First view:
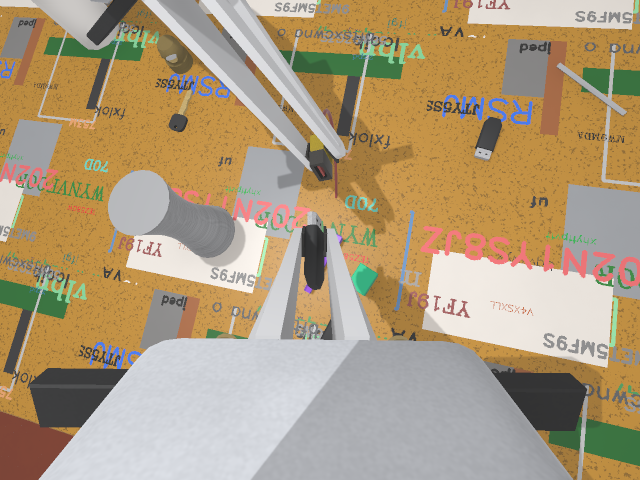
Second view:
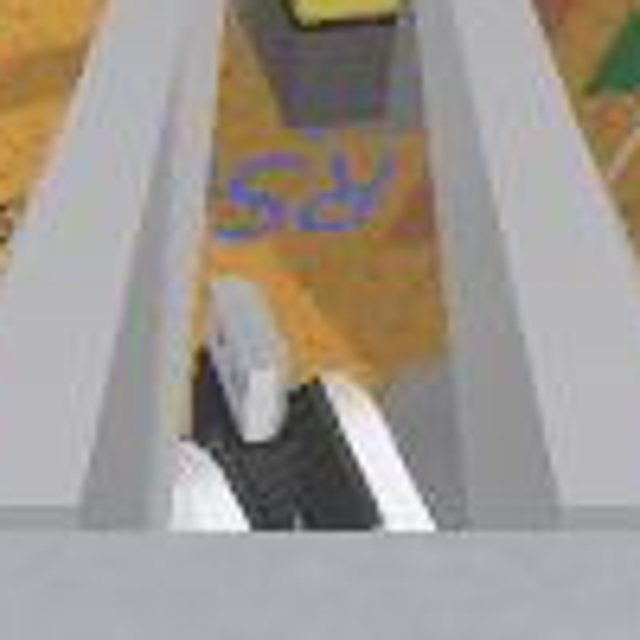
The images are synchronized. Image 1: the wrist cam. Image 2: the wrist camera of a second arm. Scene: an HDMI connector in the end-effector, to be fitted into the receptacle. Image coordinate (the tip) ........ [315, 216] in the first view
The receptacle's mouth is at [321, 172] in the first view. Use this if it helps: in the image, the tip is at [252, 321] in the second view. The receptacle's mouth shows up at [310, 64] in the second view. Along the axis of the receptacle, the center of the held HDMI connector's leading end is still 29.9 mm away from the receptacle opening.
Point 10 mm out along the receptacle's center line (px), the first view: [321, 186]
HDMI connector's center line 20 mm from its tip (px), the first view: [314, 247]
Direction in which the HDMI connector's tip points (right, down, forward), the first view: [0.01, -0.92, 0.39]
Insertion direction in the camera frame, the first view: [0.01, -0.92, 0.39]
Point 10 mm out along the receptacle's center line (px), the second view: [303, 153]
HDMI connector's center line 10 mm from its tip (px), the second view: [247, 398]
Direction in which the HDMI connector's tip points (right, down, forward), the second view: [0.07, -0.87, -0.49]
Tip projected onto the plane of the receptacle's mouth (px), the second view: [269, 66]
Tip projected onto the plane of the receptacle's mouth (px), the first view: [315, 173]
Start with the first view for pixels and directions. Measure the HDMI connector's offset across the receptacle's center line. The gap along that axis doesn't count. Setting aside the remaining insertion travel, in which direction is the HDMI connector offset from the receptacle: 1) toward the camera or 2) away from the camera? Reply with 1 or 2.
2
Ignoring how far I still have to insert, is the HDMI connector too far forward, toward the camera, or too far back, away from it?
It's too far back.
